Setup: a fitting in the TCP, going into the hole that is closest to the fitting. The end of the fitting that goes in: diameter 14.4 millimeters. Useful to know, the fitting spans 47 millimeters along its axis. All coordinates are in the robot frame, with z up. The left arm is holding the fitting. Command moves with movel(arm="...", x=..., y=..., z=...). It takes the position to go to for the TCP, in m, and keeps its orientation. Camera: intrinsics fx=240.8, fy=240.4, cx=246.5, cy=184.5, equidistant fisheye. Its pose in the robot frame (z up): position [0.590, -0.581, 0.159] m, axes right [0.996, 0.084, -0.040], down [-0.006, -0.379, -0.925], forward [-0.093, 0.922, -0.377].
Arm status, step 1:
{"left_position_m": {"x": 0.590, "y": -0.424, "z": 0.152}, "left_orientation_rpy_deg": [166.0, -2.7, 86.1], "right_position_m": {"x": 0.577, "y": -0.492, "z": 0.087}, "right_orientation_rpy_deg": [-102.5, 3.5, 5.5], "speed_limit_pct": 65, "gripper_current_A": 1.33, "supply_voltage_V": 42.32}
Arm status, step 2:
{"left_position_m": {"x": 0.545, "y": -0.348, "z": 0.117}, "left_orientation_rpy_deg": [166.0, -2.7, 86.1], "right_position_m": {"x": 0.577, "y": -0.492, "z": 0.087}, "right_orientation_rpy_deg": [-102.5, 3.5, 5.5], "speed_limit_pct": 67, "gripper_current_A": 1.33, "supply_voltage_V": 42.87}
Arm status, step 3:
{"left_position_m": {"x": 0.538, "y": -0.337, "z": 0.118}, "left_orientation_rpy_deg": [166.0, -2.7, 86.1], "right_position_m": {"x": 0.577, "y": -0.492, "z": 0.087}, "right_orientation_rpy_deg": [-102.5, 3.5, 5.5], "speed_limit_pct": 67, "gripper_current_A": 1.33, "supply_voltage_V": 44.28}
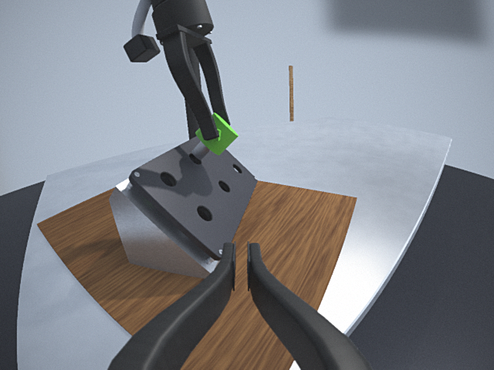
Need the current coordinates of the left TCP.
{"x": 0.538, "y": -0.337, "z": 0.118}
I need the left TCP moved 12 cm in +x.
movel(arm="left", x=0.658, y=-0.337, z=0.118)
